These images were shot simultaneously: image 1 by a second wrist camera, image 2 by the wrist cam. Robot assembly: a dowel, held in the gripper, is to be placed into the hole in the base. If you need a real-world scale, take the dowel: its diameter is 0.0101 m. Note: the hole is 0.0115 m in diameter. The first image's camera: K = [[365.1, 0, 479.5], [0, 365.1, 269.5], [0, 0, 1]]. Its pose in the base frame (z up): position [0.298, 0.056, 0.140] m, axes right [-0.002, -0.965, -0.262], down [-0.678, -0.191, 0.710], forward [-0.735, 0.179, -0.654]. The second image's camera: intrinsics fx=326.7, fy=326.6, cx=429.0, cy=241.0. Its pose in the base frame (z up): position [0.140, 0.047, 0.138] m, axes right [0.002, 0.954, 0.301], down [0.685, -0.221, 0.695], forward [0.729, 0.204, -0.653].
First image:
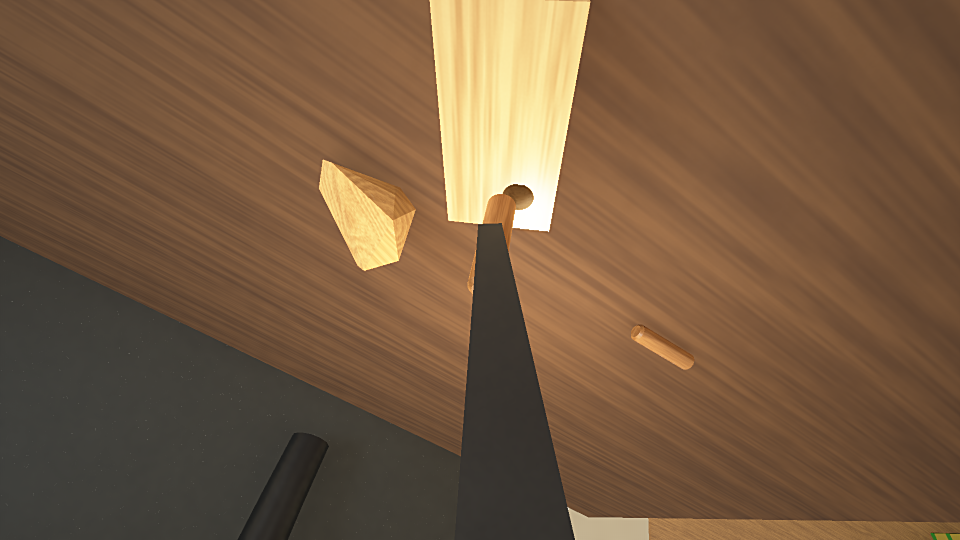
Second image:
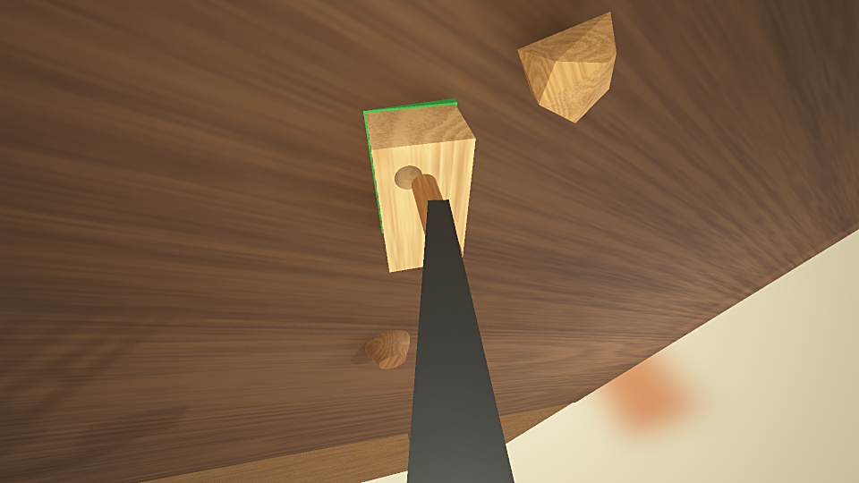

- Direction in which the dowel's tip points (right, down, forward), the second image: [-0.20, -0.71, 0.67]
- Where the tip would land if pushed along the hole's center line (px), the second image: [421, 176]
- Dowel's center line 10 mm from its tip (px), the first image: [498, 221]
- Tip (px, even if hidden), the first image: [502, 203]
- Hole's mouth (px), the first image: [517, 197]
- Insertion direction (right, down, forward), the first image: [0.16, -0.73, 0.67]
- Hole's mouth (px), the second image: [408, 177]
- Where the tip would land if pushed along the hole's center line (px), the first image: [503, 196]
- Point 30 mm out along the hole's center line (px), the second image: [422, 229]
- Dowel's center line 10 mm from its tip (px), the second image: [428, 198]
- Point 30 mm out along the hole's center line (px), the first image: [508, 255]
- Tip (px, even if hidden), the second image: [423, 182]
